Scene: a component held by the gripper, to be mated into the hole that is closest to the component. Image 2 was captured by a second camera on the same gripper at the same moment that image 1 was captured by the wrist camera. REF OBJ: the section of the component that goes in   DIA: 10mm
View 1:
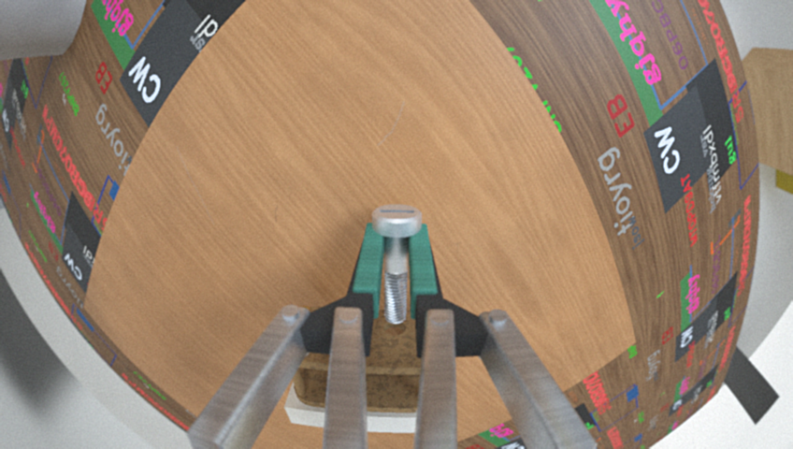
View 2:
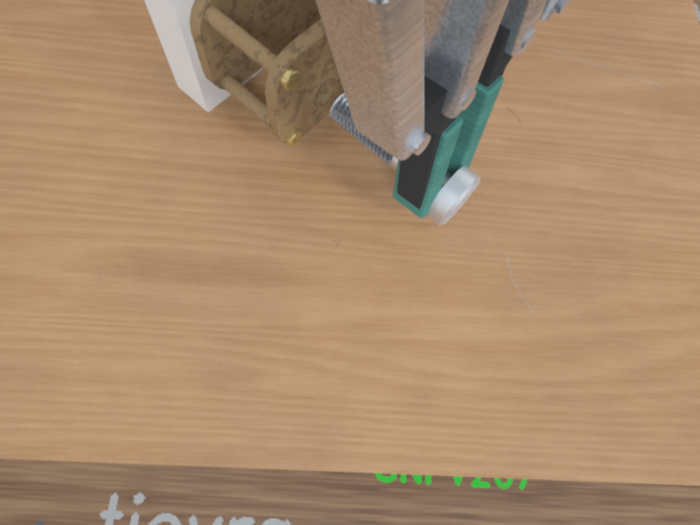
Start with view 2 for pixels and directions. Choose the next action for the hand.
It's lined up and straight, so push it straight in.
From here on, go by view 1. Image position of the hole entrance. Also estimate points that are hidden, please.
(394, 327)
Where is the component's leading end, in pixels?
(395, 317)
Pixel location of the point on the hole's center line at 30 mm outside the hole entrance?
(395, 274)
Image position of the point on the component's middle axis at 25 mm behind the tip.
(396, 271)
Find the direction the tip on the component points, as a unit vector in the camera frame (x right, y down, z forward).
[-0.01, 0.93, 0.38]
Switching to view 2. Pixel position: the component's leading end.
(338, 104)
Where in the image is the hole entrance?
(324, 92)
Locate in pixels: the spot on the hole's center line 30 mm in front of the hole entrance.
(393, 148)
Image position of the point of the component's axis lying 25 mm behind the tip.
(396, 151)
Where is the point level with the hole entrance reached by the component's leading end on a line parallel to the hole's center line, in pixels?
(324, 93)
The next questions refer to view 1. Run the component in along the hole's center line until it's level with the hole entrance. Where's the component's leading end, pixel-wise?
(395, 327)
